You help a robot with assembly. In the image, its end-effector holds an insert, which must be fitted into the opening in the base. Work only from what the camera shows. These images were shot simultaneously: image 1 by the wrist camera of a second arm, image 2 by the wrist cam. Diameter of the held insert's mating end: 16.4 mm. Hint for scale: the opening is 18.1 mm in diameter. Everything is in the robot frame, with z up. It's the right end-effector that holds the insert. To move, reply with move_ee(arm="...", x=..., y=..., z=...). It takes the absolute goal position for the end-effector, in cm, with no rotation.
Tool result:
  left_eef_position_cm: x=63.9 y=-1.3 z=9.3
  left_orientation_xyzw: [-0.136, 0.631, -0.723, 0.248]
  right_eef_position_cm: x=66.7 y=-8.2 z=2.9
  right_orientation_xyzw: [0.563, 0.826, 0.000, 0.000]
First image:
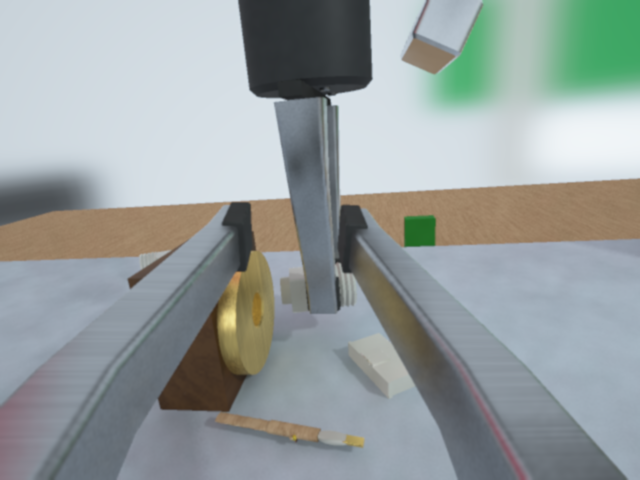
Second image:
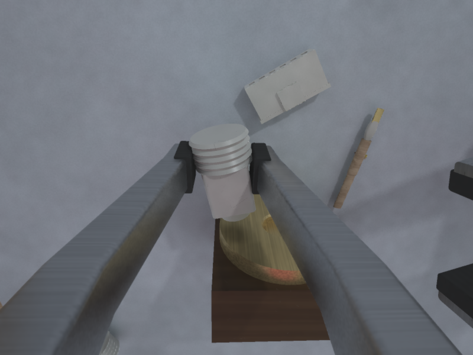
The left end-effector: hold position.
move_ee(arm="left", x=63.9, y=-1.3, z=9.3)
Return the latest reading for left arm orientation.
[-0.136, 0.631, -0.723, 0.248]
